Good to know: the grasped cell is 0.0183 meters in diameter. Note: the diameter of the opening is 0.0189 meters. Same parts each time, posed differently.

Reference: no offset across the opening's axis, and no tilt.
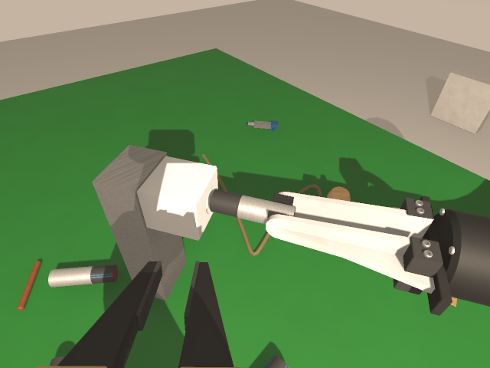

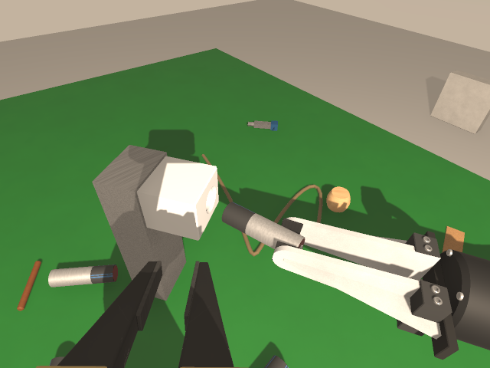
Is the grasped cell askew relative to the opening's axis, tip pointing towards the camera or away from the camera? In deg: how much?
12 degrees away
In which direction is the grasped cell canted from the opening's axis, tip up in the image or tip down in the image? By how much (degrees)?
13 degrees up
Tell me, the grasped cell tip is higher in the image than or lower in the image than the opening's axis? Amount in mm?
7 mm lower
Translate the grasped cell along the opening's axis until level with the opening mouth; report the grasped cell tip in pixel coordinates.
(212, 208)
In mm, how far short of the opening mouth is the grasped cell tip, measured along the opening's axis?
14 mm

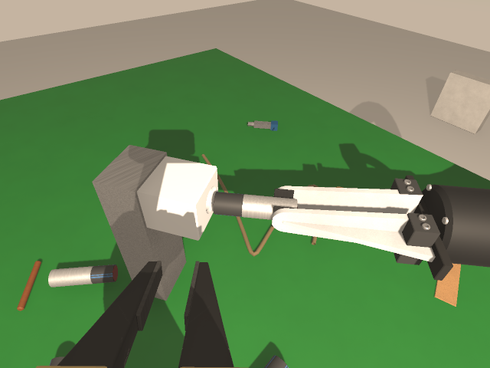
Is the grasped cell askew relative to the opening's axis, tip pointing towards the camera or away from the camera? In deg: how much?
7 degrees towards
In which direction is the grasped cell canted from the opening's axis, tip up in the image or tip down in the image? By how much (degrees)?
7 degrees down
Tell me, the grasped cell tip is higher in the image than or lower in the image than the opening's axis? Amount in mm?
2 mm lower
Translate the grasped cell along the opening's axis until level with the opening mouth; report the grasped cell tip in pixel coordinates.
(211, 202)
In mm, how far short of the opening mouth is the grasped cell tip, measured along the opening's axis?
3 mm

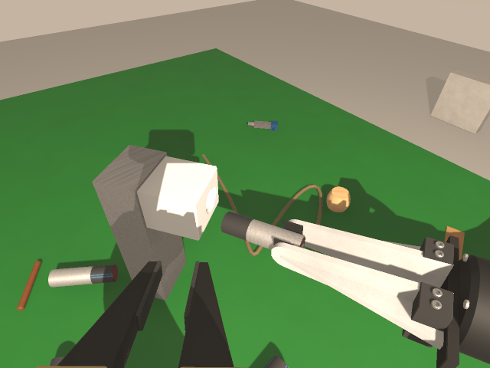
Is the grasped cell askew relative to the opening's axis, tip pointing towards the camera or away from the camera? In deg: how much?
11 degrees away
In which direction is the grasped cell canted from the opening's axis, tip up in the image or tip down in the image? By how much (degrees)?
5 degrees up
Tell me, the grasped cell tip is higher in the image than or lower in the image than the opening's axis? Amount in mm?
15 mm lower
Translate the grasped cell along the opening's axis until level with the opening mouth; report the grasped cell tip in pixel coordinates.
(210, 218)
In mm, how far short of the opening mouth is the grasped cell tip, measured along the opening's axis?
14 mm

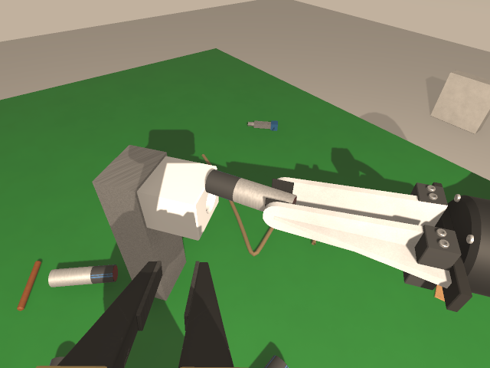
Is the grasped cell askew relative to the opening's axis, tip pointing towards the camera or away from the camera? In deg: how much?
6 degrees away
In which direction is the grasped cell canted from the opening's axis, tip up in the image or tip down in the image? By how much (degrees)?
6 degrees up
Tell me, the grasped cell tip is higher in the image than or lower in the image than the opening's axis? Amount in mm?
14 mm higher
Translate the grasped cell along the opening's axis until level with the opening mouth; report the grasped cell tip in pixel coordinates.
(209, 180)
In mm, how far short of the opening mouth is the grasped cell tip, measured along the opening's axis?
1 mm

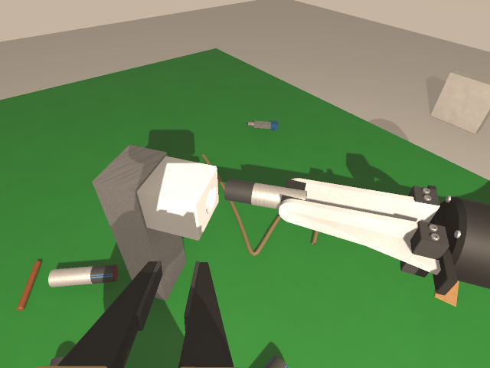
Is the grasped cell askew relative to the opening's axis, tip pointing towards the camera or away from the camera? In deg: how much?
1 degree away
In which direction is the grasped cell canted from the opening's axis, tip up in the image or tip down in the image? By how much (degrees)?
3 degrees down
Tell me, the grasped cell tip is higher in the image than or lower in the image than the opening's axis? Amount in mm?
11 mm higher
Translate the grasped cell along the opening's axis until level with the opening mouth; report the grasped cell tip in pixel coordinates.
(217, 187)
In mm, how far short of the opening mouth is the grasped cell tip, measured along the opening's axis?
8 mm

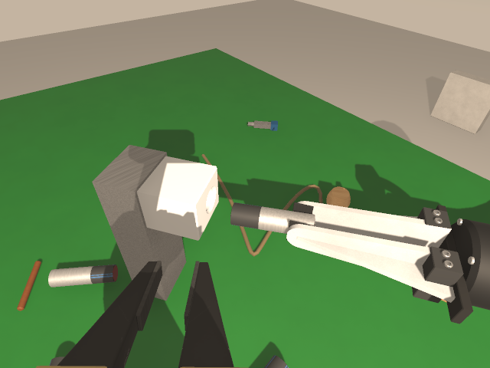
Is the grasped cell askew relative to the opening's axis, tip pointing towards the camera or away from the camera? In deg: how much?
1 degree towards
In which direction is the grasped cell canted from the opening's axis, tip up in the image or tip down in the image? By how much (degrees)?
4 degrees down
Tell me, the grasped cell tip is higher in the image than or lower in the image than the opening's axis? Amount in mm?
7 mm lower
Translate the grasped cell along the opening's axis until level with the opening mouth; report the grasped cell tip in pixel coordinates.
(211, 208)
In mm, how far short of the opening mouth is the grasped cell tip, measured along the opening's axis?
18 mm
